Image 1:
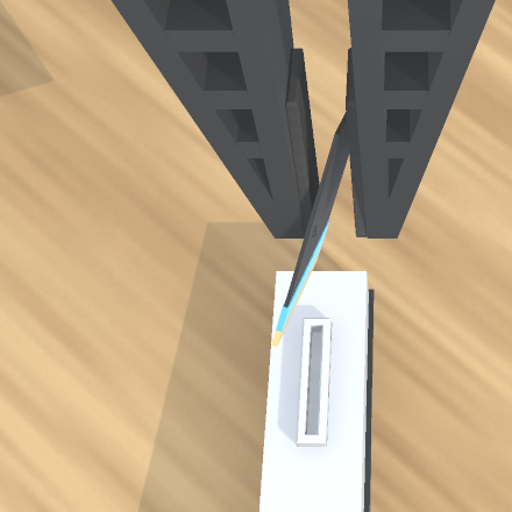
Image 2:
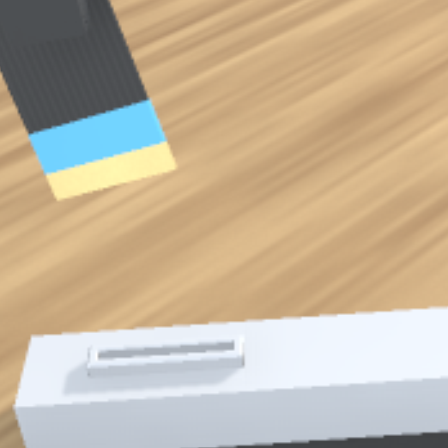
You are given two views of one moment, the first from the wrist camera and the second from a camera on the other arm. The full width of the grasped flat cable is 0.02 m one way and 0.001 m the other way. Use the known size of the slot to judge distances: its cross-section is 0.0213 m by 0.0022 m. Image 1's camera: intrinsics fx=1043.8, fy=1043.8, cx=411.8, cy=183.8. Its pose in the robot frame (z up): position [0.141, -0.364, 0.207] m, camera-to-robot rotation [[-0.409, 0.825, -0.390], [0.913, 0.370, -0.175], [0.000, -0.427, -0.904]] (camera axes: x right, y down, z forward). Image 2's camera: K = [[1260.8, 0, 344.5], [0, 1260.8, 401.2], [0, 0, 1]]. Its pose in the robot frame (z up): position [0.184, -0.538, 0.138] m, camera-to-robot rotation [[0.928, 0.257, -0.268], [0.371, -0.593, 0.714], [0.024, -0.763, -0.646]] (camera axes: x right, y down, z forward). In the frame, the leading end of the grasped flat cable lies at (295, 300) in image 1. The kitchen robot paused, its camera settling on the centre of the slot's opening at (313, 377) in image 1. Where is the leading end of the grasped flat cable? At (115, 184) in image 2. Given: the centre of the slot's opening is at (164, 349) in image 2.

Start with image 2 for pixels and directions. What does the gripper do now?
Swing the grasped flat cable's back end 11.7 deg right and 18.2 deg to the near side, pivoting on its tip. Twist it 17.0 deg counterclockwise, as seen from its back end. Move the grasped flat cable 2.5 mm right. Then slide it straight in.

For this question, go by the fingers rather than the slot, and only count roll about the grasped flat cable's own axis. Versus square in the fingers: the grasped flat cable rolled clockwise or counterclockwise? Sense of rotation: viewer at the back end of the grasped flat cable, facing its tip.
clockwise
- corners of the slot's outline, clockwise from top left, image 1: (310, 324), (322, 324), (317, 433), (304, 433)
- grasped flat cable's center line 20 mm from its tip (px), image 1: (320, 219)
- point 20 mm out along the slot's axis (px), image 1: (304, 338)
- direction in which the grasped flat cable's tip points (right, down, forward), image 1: [-0.26, 0.69, 0.68]
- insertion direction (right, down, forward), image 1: [0.00, 0.50, 0.87]
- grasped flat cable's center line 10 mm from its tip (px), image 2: (87, 117)
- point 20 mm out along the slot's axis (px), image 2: (144, 242)
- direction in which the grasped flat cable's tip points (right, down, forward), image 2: [0.32, 0.86, 0.40]
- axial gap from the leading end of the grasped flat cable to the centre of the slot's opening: 30.4 mm
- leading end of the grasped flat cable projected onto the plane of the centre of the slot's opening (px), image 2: (149, 352)
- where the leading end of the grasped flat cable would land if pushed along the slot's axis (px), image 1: (311, 365)
